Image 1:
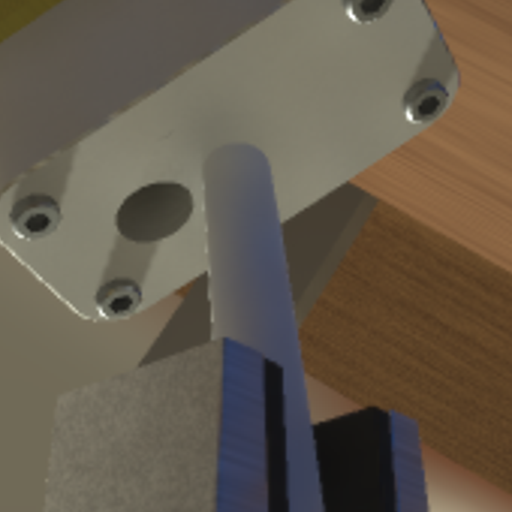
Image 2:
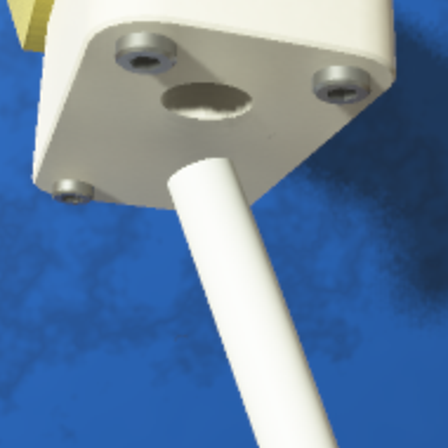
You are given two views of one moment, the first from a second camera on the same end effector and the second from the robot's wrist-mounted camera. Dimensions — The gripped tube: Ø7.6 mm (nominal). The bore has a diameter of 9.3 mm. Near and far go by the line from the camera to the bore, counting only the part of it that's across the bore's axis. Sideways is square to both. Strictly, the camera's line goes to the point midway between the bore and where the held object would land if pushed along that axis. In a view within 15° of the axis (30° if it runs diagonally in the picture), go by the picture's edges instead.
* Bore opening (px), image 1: (155, 212)
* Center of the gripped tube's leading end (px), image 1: (236, 173)
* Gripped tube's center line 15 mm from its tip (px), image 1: (245, 249)
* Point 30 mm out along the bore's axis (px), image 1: (244, 415)
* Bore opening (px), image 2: (206, 101)
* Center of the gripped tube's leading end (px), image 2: (200, 174)
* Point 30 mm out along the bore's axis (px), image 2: (194, 403)
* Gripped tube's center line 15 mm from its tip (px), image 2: (246, 300)
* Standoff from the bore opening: 4.0 mm
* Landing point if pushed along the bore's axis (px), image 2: (202, 140)
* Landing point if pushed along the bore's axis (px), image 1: (223, 149)
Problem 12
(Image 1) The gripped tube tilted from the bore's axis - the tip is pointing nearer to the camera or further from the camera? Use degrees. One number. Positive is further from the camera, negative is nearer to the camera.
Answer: +18
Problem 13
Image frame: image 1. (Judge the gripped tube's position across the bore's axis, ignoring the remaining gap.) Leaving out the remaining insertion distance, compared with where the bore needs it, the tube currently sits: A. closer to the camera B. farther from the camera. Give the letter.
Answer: A
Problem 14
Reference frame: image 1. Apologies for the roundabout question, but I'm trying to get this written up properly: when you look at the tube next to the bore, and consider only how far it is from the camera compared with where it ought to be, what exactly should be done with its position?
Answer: Move it farther from the camera
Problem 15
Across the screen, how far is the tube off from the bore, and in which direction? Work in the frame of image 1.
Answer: 10.0 mm to the right
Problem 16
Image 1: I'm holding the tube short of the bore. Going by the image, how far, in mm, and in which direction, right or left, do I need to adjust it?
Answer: 10.0 mm, left
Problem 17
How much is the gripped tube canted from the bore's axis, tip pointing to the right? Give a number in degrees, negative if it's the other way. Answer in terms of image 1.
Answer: +11
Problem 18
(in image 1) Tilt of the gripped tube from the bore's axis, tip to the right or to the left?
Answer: Right
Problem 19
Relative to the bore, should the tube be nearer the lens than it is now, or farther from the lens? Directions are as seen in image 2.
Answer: Nearer
